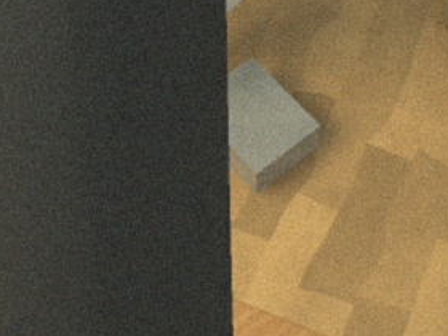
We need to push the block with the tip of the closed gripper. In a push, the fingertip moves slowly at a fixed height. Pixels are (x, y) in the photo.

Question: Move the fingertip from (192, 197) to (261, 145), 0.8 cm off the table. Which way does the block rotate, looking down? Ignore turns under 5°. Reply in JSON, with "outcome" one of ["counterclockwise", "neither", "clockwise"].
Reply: {"outcome": "counterclockwise"}
